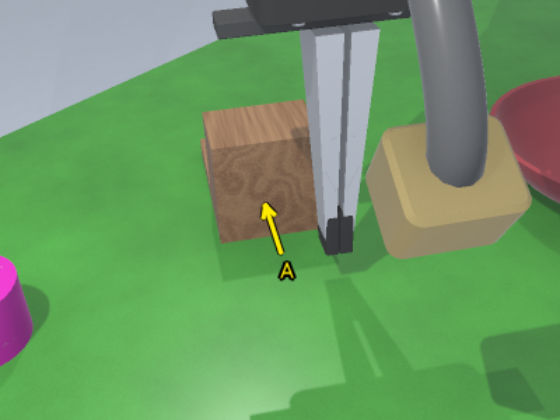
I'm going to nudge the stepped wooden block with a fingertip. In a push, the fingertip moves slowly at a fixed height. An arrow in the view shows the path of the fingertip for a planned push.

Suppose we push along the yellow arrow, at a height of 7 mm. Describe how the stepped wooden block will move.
It slides along with almost no turn.
